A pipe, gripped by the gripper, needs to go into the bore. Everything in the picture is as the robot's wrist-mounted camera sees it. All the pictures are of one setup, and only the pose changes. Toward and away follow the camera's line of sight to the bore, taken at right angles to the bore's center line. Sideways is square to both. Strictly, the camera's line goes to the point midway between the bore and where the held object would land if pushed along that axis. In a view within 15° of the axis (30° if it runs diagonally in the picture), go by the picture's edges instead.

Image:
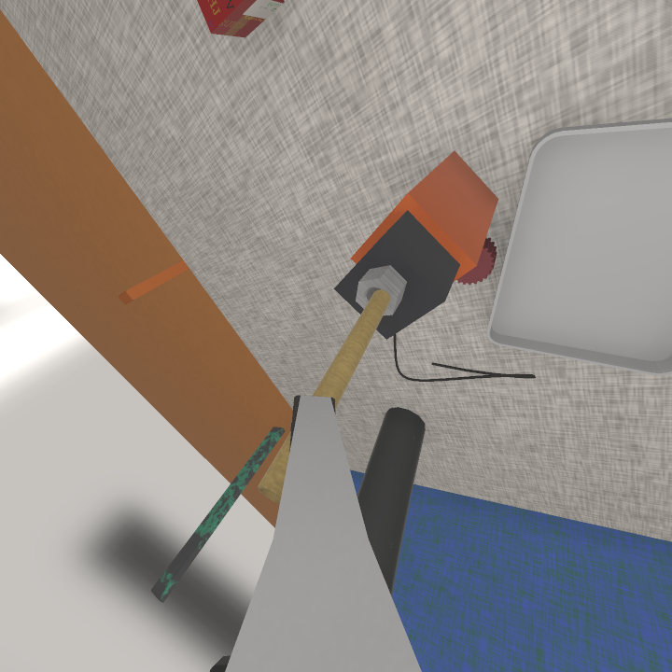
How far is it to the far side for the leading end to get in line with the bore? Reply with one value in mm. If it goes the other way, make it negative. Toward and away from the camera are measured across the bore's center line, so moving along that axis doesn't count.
4.3
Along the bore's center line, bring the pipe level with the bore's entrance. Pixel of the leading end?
x=383, y=294

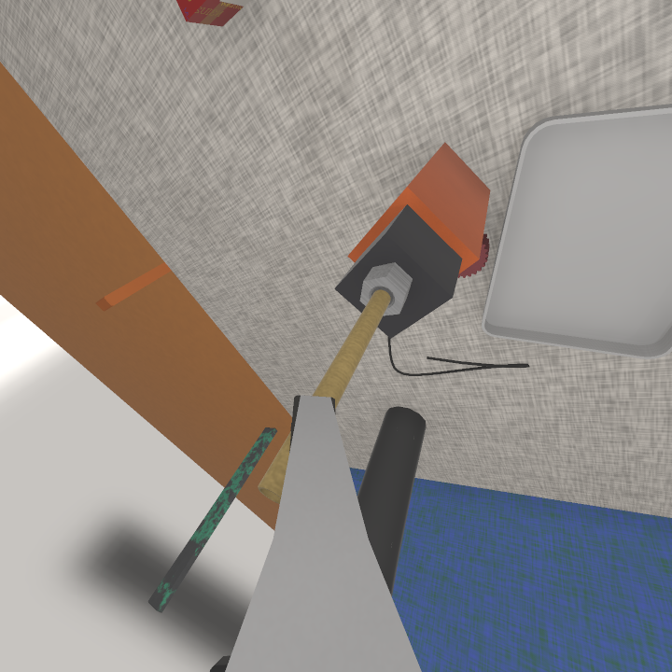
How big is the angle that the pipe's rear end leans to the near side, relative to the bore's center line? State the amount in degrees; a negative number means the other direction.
0
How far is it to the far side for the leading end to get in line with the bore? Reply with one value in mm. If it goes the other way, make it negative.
0.0
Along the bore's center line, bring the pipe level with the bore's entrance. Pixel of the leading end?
x=381, y=297

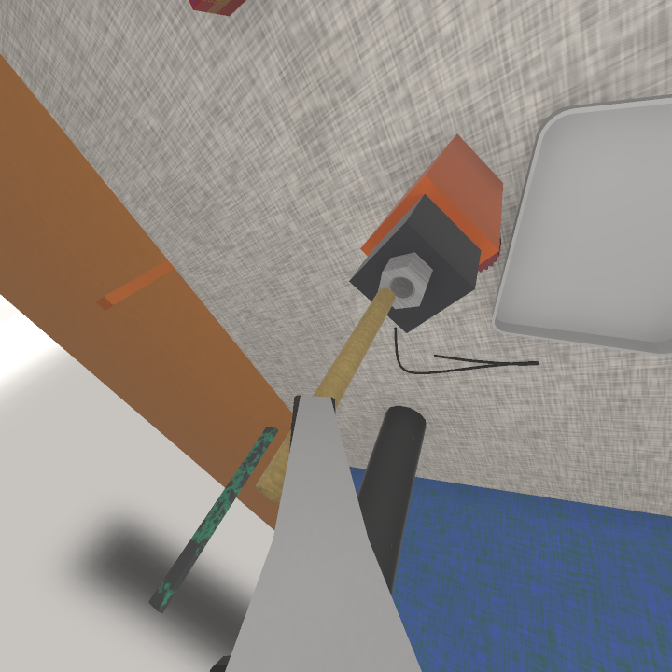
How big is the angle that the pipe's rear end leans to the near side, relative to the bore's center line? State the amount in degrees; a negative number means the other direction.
-2
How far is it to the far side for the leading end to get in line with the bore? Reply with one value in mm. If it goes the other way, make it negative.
-5.2
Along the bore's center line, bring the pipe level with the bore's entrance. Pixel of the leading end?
x=387, y=294

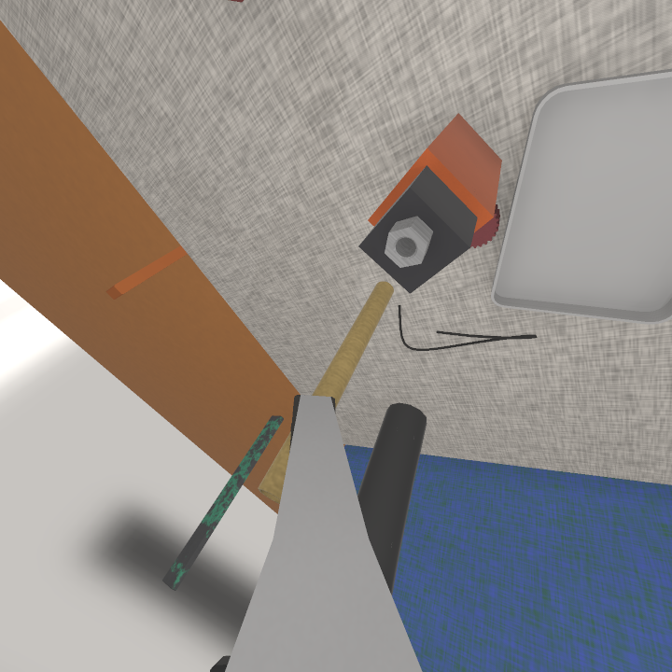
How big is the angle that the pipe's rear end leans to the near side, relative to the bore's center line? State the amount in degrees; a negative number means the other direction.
-2
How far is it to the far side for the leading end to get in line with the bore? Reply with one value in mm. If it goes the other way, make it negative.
-4.3
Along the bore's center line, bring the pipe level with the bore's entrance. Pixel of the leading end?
x=402, y=256

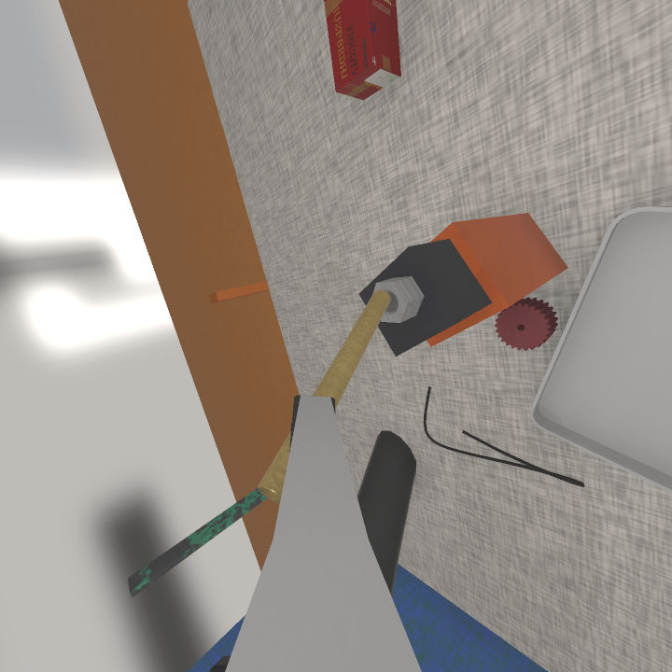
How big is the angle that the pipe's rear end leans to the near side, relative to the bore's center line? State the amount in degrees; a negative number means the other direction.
12
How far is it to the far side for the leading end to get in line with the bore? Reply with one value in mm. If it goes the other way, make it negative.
3.0
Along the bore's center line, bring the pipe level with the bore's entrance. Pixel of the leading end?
x=390, y=294

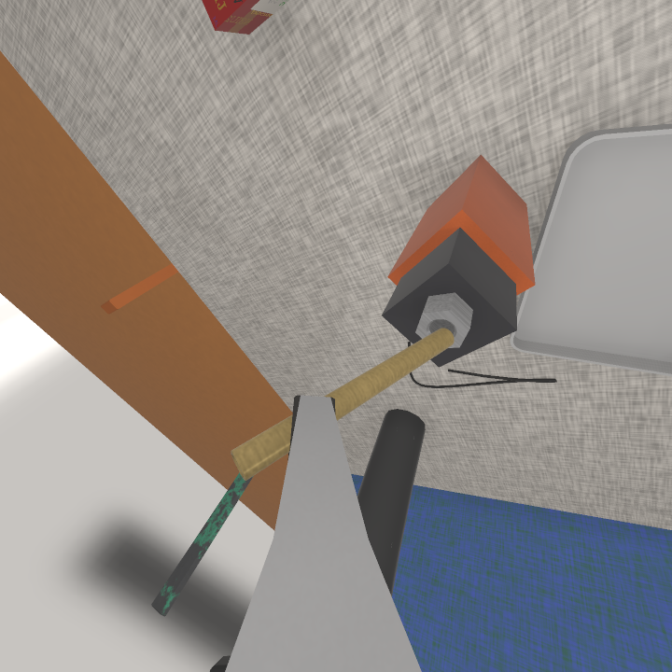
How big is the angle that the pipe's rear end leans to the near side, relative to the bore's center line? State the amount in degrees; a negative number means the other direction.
7
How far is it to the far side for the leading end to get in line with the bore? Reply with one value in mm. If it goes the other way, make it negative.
-0.4
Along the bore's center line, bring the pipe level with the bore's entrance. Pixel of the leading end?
x=446, y=332

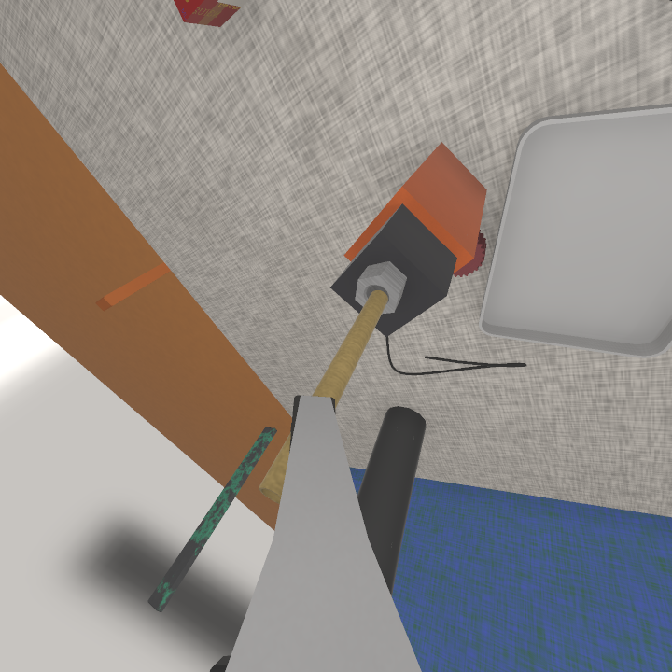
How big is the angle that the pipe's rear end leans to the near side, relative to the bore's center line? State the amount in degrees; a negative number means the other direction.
1
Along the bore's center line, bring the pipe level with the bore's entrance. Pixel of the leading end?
x=379, y=297
